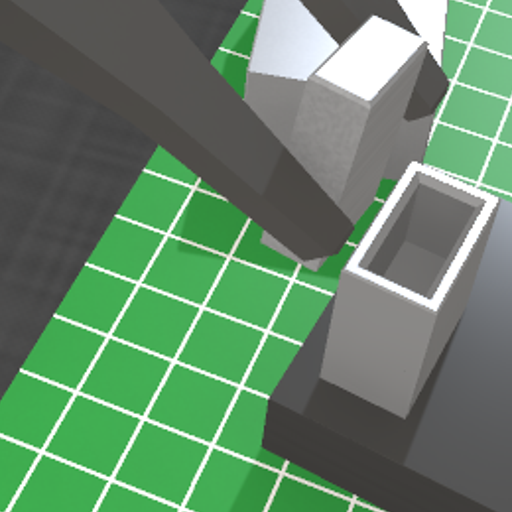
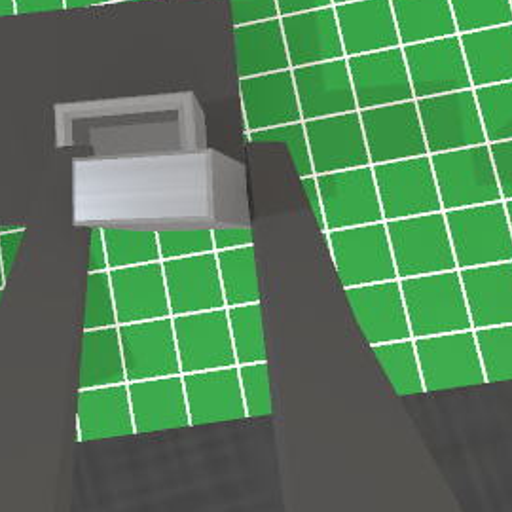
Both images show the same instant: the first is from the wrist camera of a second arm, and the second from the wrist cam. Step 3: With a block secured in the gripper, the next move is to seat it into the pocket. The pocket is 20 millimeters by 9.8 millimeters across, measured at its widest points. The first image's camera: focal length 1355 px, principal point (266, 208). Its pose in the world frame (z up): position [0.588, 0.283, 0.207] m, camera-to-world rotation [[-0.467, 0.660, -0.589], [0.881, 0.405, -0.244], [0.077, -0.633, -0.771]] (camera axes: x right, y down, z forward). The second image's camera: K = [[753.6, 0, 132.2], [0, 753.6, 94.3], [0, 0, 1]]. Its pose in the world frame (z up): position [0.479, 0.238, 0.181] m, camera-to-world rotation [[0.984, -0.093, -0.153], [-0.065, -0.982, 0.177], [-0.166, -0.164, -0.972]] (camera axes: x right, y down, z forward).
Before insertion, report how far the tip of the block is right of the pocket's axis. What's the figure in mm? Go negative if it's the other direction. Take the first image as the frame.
-15.7
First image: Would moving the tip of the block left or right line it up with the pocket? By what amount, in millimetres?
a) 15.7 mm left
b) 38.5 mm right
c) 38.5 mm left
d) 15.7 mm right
d
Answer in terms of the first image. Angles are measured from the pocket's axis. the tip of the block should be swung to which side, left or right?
right
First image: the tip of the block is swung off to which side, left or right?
left
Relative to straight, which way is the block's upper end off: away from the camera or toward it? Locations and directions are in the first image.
Its upper end is off away from the camera.
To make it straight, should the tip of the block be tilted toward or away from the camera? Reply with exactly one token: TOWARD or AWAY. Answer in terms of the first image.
AWAY
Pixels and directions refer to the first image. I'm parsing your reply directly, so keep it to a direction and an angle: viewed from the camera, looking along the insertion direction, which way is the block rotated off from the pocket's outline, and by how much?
clockwise 2°
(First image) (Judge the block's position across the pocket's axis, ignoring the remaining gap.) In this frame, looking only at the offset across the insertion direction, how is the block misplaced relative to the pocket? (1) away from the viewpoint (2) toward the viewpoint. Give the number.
2
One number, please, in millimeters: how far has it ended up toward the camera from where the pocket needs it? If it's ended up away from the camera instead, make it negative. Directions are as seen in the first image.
+10.0 mm
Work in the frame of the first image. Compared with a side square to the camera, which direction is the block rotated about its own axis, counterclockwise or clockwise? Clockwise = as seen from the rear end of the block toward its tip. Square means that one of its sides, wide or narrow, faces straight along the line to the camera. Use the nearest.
clockwise
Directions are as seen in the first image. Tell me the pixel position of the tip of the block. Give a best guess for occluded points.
(317, 224)
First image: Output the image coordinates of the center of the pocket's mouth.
(423, 232)
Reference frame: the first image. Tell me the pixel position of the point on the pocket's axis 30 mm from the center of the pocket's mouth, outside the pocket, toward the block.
(460, 96)
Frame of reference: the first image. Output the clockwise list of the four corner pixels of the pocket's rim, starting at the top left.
(420, 177), (477, 202), (427, 291), (367, 263)
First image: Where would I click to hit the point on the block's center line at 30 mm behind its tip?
(370, 59)
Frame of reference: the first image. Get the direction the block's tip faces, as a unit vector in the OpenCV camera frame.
[-0.21, 0.73, 0.66]
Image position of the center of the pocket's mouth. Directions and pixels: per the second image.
(124, 139)
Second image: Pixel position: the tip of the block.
(202, 202)
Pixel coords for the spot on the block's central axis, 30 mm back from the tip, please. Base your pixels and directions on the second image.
(139, 187)
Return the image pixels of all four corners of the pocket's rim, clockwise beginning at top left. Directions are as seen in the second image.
(69, 117), (177, 108), (181, 162), (72, 170)
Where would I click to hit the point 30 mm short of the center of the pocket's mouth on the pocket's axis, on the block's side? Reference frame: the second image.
(87, 117)
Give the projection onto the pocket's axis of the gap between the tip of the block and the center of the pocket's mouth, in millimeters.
8.7 mm
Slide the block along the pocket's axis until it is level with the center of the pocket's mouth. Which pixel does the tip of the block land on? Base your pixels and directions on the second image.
(206, 203)
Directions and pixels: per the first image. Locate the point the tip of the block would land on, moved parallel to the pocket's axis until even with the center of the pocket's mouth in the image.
(311, 260)
